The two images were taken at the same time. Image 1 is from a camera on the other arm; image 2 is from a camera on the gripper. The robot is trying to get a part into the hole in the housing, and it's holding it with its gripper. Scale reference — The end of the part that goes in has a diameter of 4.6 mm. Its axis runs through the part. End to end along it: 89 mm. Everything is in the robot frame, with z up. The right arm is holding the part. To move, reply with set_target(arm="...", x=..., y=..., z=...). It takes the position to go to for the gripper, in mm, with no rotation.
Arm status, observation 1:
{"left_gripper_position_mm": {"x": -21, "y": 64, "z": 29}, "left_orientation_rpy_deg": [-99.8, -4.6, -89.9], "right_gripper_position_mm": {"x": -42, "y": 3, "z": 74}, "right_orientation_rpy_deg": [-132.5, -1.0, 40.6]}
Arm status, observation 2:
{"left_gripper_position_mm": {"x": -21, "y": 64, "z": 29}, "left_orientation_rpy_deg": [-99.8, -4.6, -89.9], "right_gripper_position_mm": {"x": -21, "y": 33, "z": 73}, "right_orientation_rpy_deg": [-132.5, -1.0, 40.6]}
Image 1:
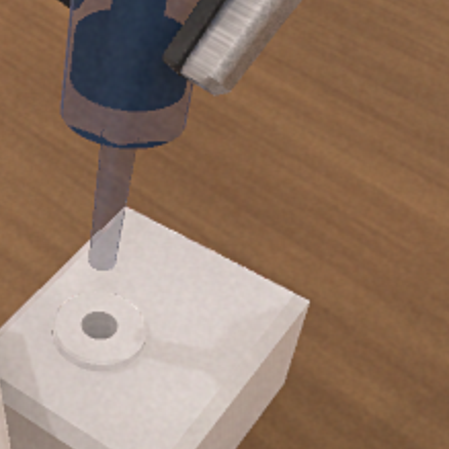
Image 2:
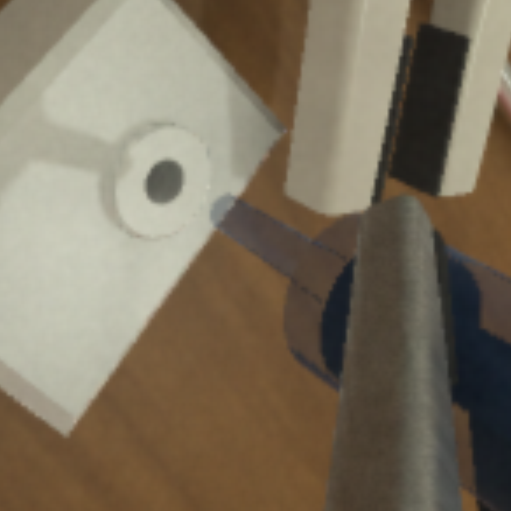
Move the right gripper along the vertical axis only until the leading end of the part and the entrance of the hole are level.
set_target(arm="right", x=-21, y=33, z=61)

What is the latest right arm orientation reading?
[-132.5, -1.0, 40.6]
